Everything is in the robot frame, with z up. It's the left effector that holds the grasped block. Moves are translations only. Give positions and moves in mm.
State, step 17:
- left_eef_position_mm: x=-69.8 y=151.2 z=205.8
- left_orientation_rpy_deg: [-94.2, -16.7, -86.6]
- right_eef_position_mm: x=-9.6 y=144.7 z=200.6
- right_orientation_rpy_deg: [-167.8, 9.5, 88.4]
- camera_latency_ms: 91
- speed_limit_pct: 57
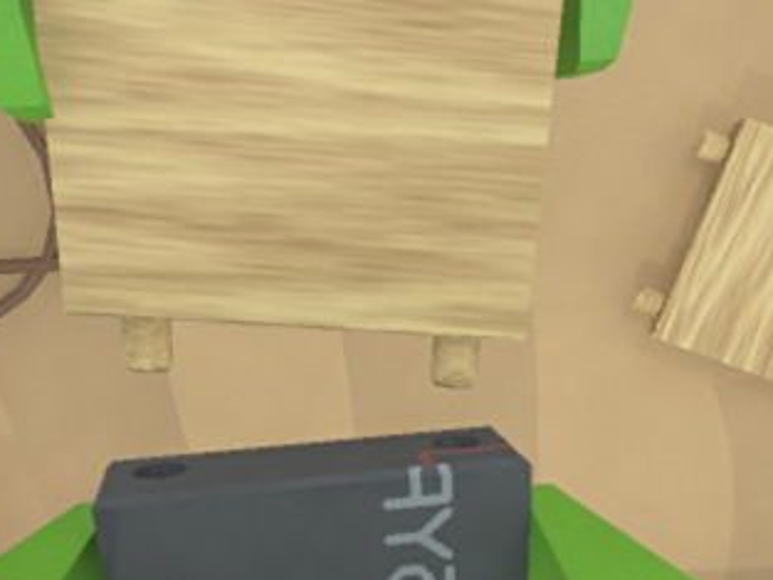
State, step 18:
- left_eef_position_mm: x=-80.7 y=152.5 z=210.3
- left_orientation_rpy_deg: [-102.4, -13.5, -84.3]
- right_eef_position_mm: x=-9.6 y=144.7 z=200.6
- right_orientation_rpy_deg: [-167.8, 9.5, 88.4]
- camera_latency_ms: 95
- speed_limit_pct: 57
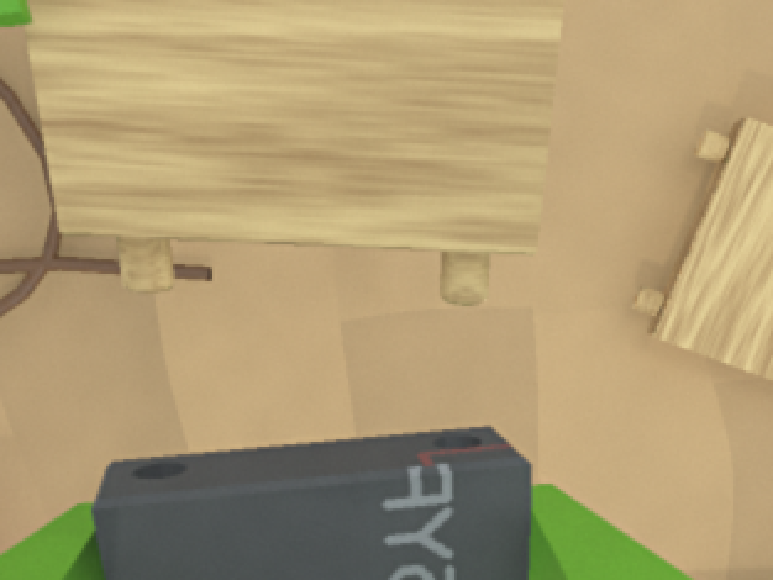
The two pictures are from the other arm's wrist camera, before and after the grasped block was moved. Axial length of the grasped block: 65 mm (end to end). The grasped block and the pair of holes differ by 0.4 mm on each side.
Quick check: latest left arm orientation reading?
[-102.4, -13.5, -84.3]
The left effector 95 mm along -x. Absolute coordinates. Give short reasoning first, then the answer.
Now at x=-80.7 y=152.5 z=210.3
Move by x=-95.0 y=0.0 z=0.0
x: -80.7 - 95.0 = -175.7
y: 152.5 + 0.0 = 152.5
z: 210.3 + 0.0 = 210.3
Answer: x=-175.7 y=152.5 z=210.3
